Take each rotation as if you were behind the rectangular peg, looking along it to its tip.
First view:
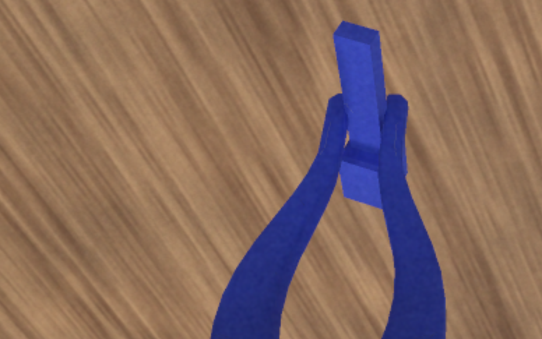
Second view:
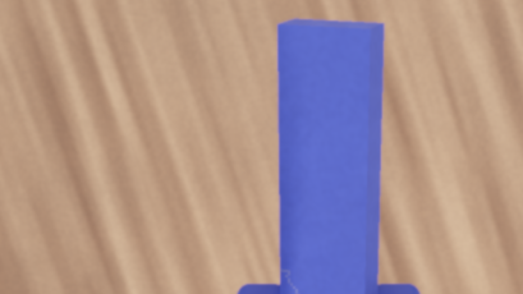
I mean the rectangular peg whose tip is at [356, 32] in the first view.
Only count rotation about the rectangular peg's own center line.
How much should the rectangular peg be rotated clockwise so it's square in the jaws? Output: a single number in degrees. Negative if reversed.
19
